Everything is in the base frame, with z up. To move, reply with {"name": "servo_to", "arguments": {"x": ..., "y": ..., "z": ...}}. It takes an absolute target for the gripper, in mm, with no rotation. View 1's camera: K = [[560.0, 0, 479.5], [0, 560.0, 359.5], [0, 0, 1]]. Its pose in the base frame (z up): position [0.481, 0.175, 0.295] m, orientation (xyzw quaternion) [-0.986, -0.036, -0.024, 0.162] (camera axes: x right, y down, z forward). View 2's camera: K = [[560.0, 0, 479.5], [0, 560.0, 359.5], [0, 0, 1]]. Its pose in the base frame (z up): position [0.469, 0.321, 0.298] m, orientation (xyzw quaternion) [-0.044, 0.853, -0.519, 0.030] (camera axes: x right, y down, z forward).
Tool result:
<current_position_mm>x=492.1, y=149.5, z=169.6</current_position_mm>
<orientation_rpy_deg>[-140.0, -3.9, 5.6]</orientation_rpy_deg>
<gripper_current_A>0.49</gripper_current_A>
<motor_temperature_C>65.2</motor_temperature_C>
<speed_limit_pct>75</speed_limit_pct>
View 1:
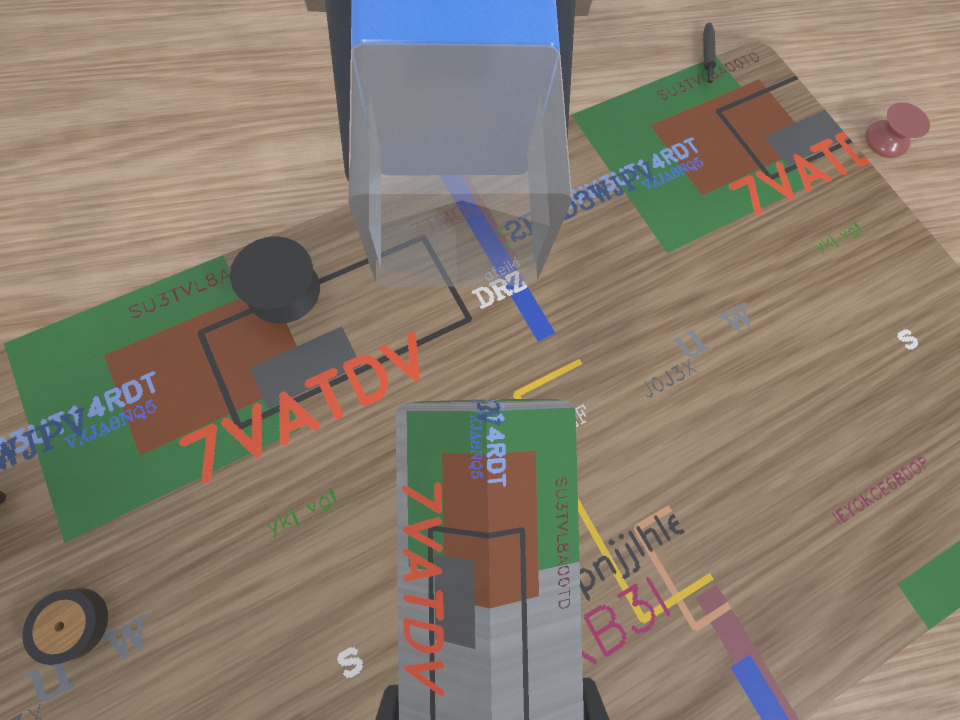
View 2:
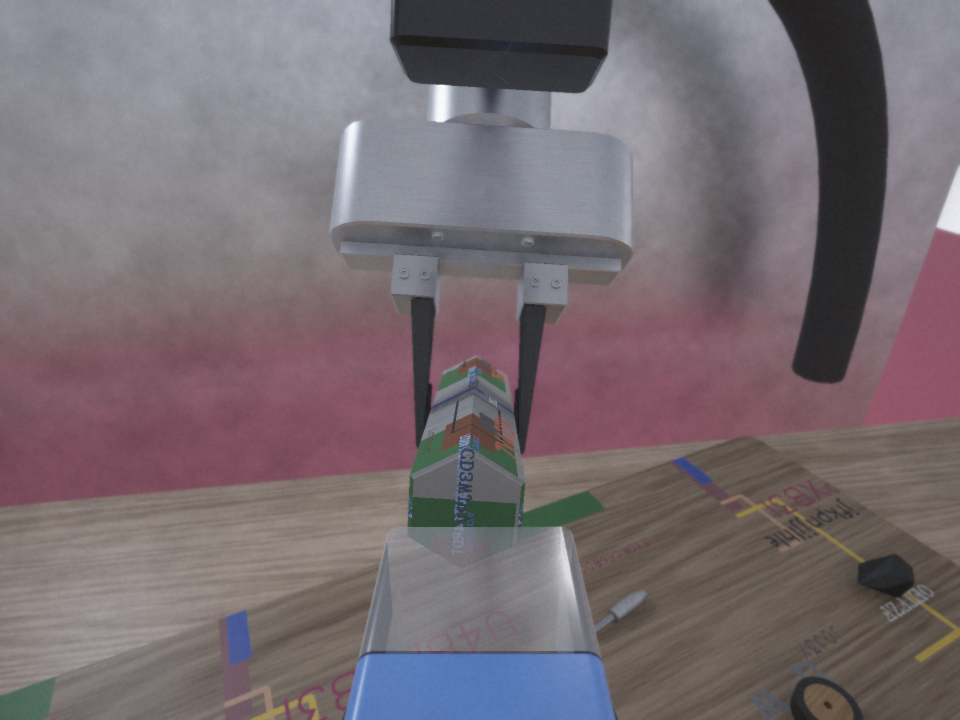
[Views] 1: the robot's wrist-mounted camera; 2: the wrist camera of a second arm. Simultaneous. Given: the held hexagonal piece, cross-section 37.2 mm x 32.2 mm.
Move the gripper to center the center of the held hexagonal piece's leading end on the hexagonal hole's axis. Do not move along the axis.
{"name": "servo_to", "arguments": {"x": 488.1, "y": 149.2, "z": 167.9}}
